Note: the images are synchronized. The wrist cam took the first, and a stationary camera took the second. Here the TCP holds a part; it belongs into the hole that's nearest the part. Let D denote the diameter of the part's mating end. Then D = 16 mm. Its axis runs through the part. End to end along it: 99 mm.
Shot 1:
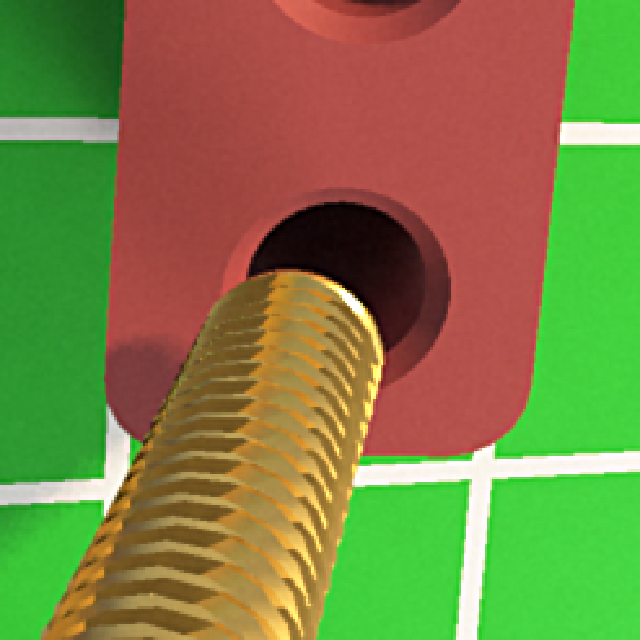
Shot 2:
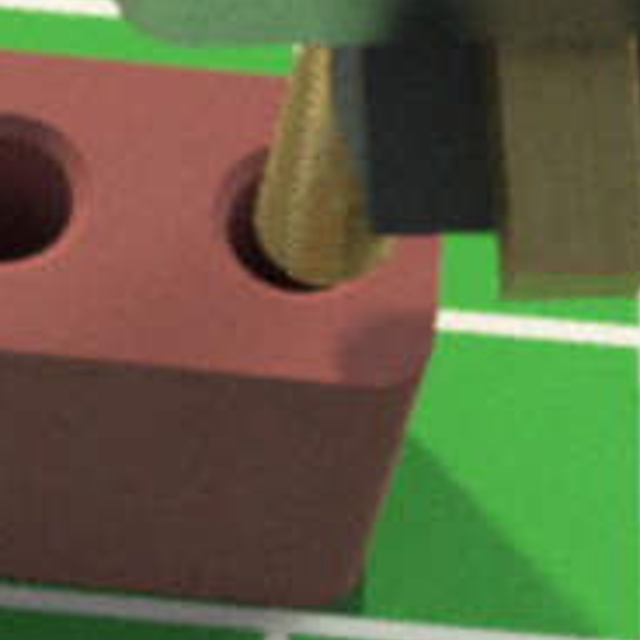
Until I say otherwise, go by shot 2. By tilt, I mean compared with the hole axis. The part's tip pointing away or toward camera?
away

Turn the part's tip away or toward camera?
toward

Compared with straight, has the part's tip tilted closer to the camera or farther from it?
Farther from the camera.

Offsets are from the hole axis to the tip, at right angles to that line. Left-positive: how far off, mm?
-2.7 mm

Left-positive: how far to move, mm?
2.7 mm

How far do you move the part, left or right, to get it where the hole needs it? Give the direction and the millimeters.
2.7 mm left

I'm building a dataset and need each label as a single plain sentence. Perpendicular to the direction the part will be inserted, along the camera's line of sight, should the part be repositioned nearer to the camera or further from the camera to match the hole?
It should be repositioned further from the camera.

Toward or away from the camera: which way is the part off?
Toward the camera

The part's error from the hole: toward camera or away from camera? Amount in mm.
Toward camera, 3.7 mm.
